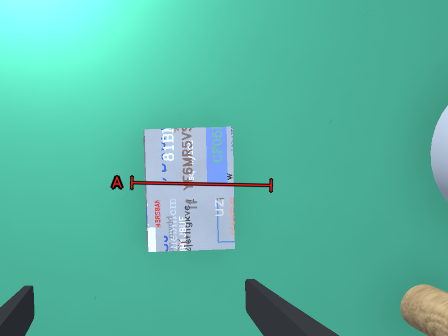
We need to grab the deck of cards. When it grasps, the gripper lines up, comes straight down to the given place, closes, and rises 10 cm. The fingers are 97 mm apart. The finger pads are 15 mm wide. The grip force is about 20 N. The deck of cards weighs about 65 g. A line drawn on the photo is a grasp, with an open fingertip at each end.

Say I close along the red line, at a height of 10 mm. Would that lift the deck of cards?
Yes
